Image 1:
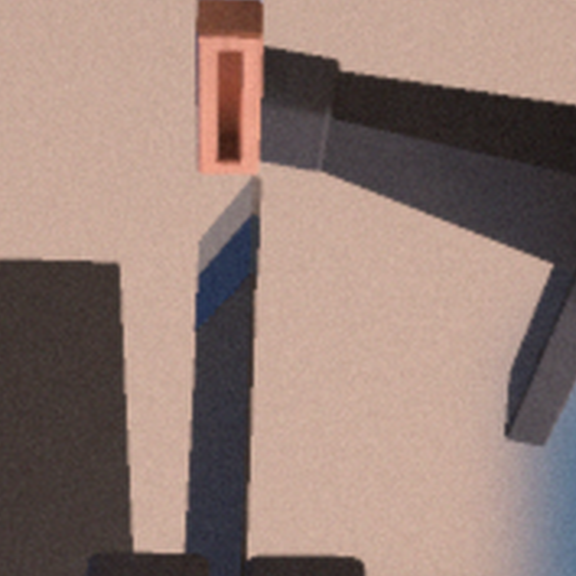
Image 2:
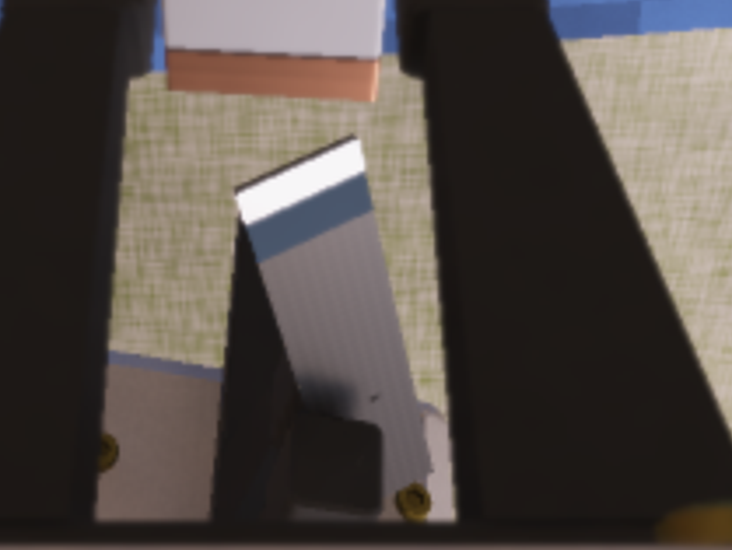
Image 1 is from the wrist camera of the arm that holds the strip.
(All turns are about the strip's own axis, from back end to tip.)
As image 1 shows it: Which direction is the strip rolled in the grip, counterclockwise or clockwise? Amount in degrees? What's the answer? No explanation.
25.3 deg clockwise

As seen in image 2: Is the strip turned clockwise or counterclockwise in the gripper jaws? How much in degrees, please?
25.3 deg counterclockwise

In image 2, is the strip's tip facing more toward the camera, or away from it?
toward
